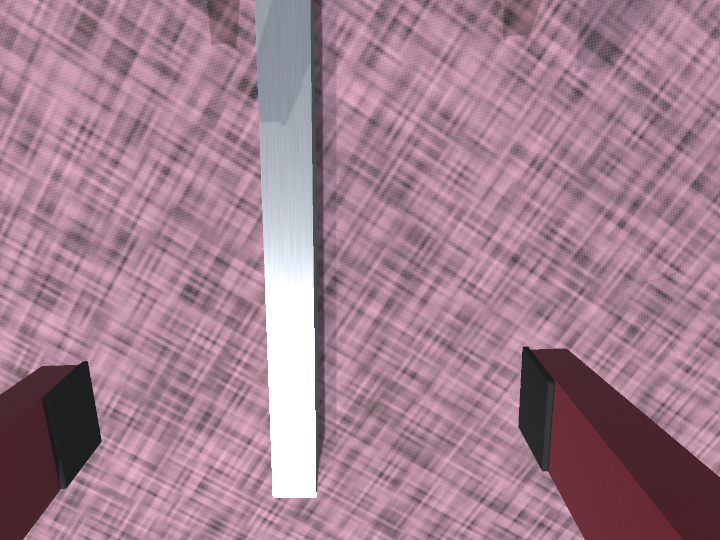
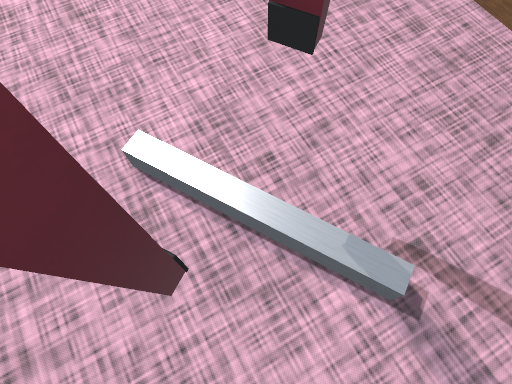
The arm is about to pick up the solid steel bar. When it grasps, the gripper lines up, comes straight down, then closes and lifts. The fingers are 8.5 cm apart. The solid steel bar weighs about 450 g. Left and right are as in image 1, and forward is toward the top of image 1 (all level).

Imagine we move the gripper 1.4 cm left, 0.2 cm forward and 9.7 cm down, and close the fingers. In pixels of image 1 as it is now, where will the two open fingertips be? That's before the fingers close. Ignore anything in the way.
[170, 264] and [403, 257]

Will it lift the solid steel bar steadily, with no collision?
Yes.

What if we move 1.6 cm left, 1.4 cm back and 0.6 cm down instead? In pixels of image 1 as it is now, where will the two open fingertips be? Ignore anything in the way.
[39, 449] and [432, 435]

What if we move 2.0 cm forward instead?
[81, 304] and [528, 290]

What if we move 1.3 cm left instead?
[30, 402] and [455, 387]

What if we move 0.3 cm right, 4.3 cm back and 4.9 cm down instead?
[193, 448] and [470, 438]

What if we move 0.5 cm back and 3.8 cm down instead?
[159, 347] and [477, 337]

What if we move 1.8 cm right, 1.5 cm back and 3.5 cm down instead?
[228, 385] and [544, 374]
